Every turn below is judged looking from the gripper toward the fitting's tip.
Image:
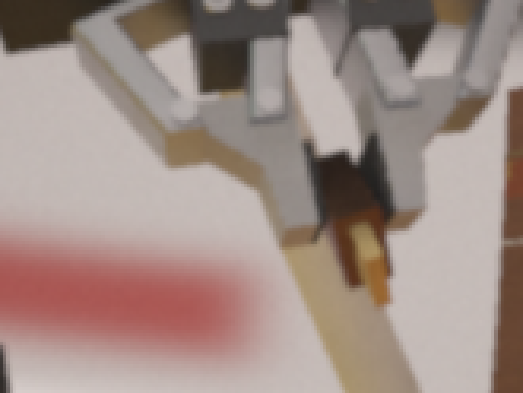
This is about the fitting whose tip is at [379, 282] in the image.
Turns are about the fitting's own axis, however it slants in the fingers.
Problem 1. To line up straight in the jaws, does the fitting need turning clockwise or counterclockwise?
counterclockwise
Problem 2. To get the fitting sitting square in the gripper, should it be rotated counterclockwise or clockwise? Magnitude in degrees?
12° counterclockwise
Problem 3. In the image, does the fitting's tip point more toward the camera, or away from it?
toward
